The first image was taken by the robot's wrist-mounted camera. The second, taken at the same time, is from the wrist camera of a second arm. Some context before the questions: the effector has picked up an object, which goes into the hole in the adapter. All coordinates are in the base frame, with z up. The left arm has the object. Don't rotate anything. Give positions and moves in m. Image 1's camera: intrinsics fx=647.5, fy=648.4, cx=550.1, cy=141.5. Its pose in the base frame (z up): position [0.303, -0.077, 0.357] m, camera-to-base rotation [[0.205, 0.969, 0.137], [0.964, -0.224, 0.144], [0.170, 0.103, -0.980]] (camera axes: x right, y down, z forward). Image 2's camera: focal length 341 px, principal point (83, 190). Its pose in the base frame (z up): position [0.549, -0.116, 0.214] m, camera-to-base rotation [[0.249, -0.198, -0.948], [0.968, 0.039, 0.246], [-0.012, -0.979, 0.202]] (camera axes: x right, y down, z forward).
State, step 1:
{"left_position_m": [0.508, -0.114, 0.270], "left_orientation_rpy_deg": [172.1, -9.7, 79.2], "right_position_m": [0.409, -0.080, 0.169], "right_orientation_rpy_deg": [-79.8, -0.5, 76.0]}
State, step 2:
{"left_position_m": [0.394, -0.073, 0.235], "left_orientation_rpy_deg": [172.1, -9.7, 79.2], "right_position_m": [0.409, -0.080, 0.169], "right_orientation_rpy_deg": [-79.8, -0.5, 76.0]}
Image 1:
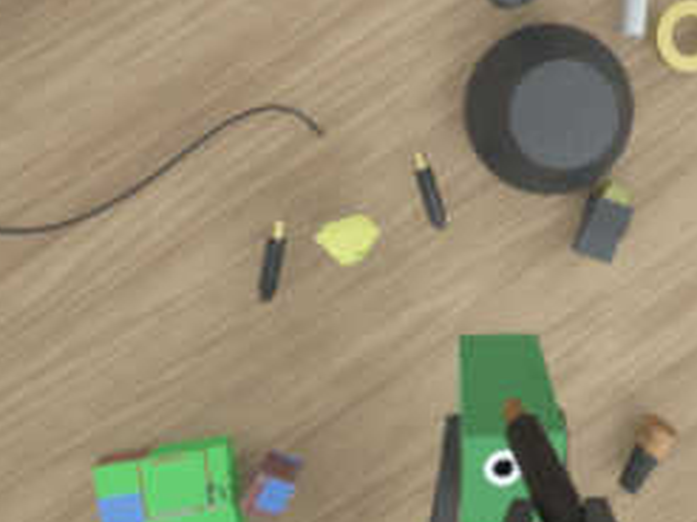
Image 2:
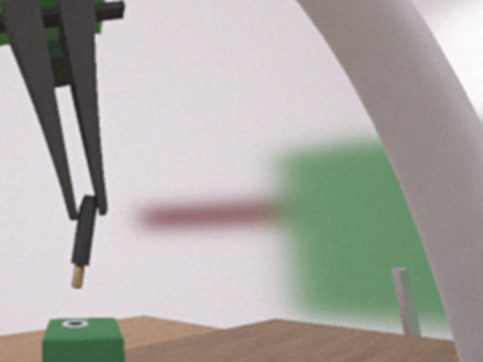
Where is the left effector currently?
[0.394, -0.073, 0.235]
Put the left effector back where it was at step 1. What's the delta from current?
[0.114, -0.041, 0.035]
